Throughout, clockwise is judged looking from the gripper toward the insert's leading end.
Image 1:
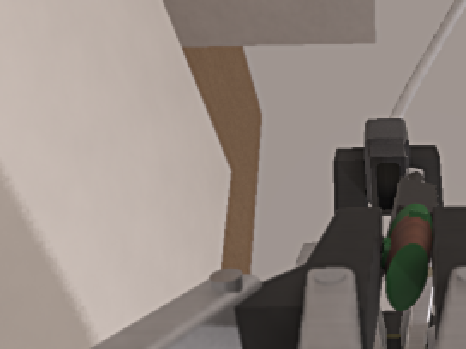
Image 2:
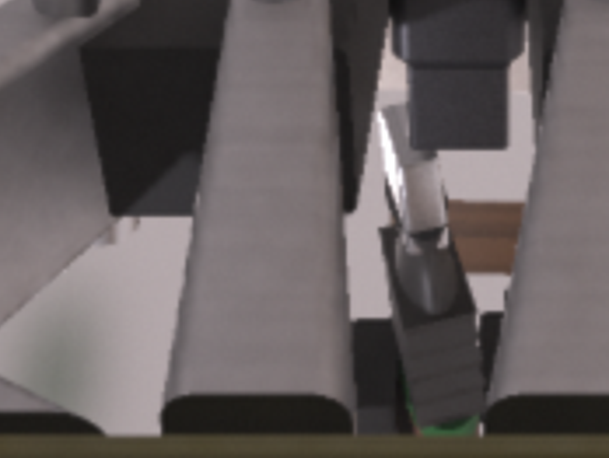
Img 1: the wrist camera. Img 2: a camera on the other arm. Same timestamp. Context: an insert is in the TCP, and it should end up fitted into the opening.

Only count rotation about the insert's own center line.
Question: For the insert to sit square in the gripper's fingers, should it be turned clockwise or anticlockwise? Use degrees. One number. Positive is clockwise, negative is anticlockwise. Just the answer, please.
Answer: -14
